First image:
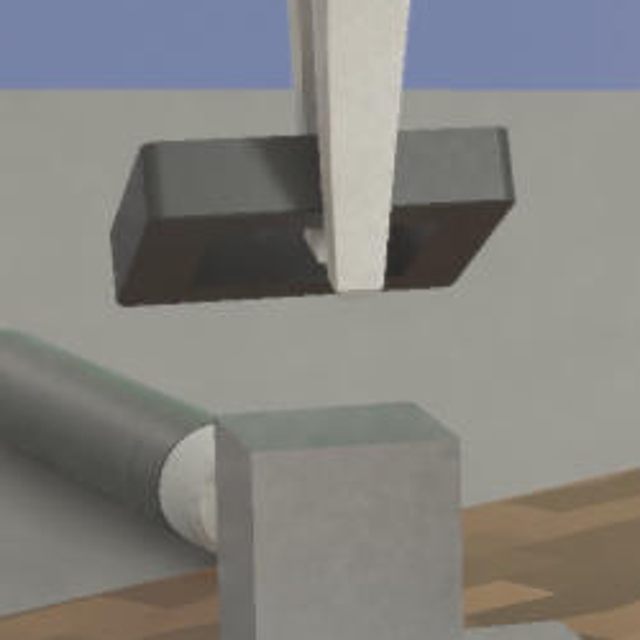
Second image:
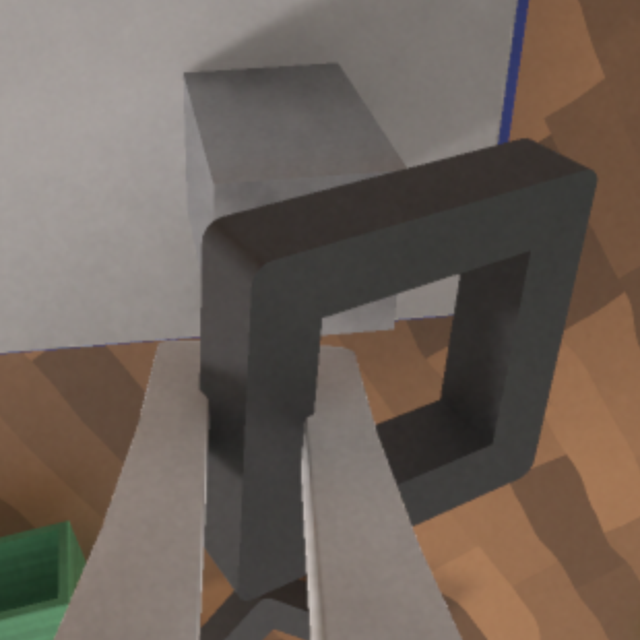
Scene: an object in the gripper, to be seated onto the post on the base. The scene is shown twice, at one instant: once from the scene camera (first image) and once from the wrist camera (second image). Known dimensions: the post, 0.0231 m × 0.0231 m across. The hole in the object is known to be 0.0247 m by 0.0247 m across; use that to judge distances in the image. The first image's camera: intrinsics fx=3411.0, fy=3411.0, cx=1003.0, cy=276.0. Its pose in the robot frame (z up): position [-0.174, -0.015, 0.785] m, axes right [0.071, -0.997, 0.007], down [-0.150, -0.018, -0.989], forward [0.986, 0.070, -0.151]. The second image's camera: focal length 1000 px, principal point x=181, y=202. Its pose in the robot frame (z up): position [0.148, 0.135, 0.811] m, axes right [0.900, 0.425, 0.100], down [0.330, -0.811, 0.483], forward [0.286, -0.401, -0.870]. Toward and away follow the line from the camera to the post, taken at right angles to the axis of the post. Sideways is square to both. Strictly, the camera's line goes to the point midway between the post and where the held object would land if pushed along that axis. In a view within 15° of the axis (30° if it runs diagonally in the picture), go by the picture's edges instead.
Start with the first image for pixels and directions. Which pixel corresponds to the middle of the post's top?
x=334, y=426
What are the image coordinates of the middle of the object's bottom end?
x=311, y=256
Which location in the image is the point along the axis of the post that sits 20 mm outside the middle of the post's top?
x=330, y=251
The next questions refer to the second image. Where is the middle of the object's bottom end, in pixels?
x=363, y=342
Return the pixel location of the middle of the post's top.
x=308, y=260
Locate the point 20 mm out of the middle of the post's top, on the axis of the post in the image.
x=348, y=362
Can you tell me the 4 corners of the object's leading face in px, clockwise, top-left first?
x=200, y=220, x=535, y=133, x=479, y=429, x=195, y=546
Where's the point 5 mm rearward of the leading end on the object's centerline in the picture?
x=393, y=368
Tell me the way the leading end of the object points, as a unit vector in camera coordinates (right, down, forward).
[-0.47, -0.42, 0.78]
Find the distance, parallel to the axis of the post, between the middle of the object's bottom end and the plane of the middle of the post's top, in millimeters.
19.3 mm
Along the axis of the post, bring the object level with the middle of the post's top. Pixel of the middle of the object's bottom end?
x=322, y=246
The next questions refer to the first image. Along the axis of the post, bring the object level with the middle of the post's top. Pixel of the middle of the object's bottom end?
x=315, y=424
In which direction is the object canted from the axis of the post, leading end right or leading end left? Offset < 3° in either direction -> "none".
Right
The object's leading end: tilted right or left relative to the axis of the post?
Right
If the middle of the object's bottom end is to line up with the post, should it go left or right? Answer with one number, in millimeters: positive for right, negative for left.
2.2
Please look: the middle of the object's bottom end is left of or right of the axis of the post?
Left
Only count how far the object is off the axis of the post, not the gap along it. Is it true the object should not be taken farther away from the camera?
Yes
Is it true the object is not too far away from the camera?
No
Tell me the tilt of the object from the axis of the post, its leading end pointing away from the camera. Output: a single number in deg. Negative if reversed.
-22
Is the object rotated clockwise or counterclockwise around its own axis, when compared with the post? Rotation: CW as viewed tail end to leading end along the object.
Clockwise
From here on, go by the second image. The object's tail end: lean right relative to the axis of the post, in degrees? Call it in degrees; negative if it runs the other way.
21
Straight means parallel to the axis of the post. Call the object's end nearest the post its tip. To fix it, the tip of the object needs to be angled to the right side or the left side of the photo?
It needs to be angled to the right side.
